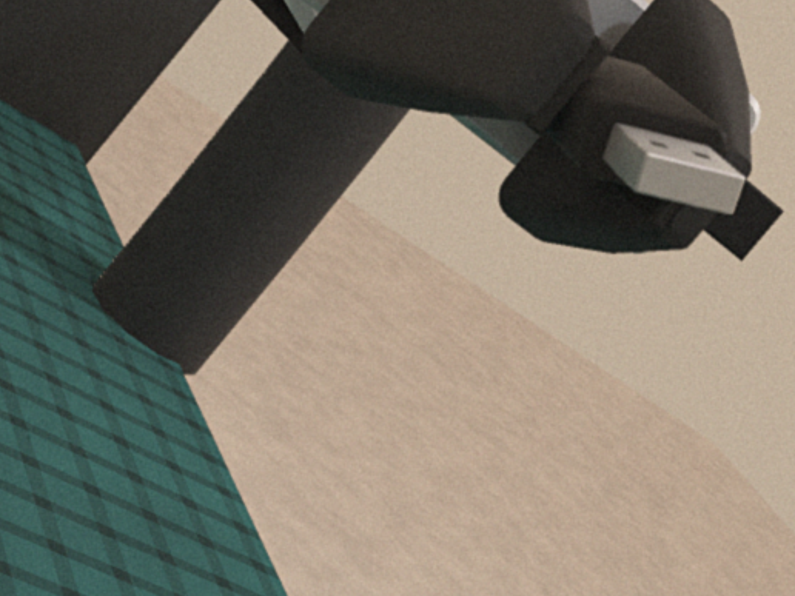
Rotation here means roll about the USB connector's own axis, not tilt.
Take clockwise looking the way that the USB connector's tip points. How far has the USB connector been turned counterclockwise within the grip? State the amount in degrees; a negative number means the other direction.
-23

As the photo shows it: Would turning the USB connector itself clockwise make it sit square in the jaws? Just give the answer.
Yes

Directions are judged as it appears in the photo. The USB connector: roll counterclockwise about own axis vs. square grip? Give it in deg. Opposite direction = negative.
23
